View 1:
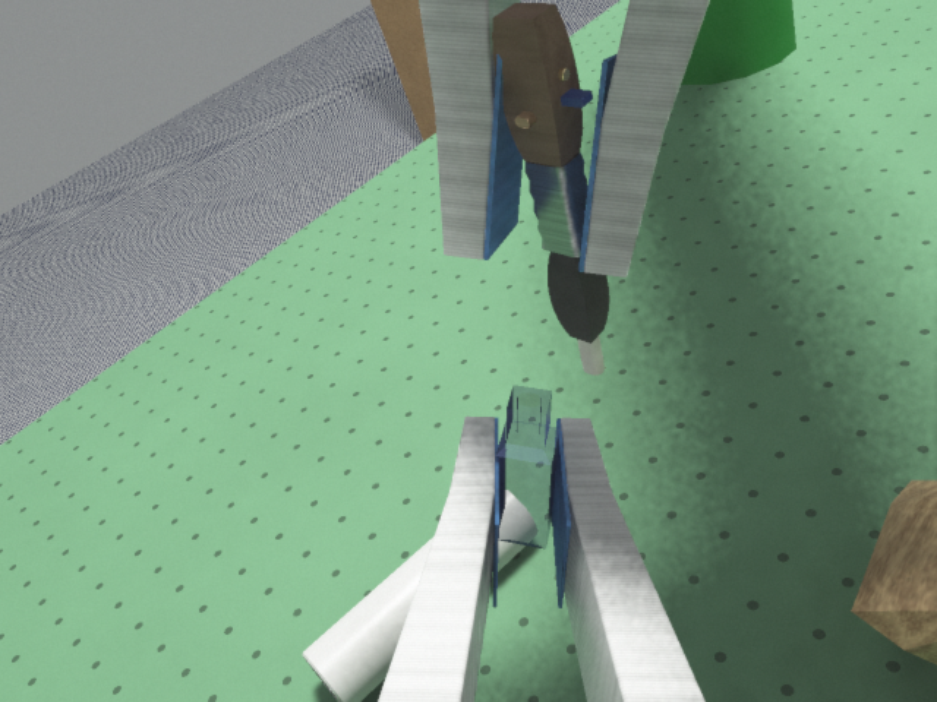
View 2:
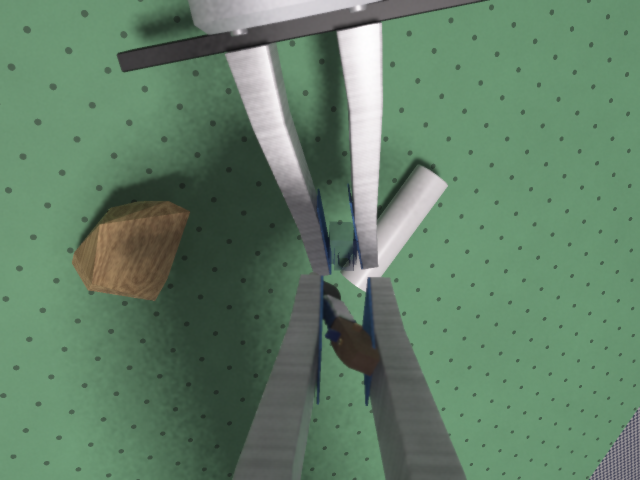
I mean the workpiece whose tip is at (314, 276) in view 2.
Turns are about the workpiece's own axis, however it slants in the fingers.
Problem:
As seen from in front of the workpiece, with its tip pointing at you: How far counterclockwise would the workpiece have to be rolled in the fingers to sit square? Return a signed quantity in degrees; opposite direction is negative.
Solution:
-26
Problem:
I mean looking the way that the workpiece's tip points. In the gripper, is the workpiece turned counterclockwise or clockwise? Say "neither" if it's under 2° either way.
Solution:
Clockwise
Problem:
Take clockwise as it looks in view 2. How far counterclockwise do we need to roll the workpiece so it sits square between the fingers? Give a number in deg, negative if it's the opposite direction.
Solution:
26
